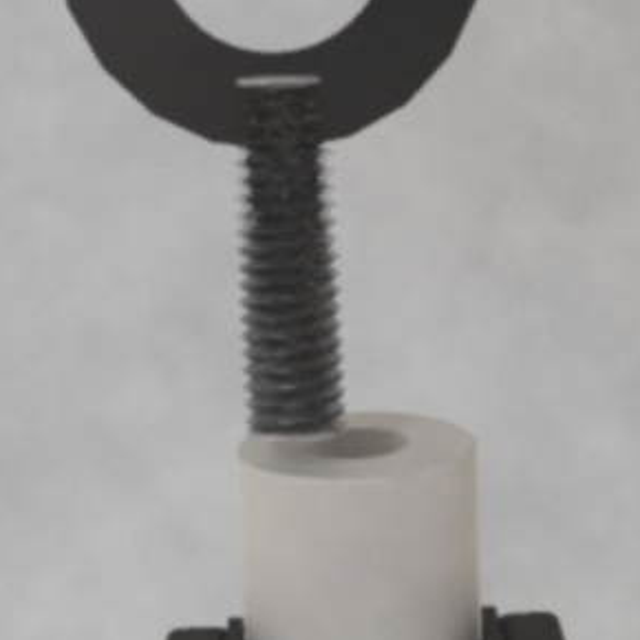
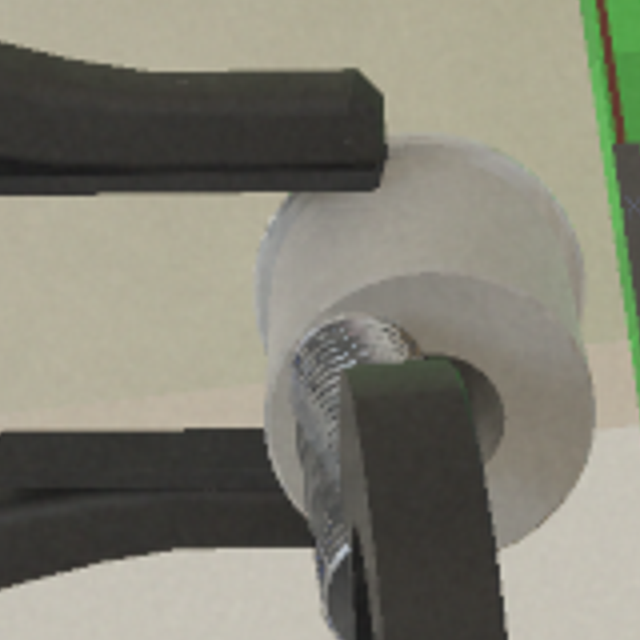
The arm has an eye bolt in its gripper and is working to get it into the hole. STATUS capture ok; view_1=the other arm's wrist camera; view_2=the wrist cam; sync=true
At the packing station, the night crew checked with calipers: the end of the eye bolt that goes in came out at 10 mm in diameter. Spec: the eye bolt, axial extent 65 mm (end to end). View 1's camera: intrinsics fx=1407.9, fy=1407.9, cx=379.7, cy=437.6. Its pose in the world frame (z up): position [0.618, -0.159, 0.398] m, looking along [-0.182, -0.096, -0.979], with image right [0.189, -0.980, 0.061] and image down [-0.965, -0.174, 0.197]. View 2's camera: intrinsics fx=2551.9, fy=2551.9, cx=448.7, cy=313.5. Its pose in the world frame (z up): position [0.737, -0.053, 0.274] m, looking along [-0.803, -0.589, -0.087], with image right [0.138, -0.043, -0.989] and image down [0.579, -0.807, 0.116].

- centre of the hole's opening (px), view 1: (355, 442)
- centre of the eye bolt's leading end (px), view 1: (296, 433)
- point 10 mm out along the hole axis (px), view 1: (350, 345)
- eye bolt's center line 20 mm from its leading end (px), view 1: (286, 223)
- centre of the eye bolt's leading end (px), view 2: (356, 371)
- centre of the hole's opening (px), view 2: (430, 421)
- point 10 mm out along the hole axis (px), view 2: (435, 482)
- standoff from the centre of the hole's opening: 2.7 mm
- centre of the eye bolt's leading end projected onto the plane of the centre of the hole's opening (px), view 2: (356, 356)
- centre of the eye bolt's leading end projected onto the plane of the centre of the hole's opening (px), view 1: (298, 460)

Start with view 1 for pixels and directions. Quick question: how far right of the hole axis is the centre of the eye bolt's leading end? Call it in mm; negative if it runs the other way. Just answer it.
-5.7

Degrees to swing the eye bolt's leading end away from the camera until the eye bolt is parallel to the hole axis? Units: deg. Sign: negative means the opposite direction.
+4.2

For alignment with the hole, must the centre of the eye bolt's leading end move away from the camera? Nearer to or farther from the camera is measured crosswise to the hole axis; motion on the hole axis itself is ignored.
yes

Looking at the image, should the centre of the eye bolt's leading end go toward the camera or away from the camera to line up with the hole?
away
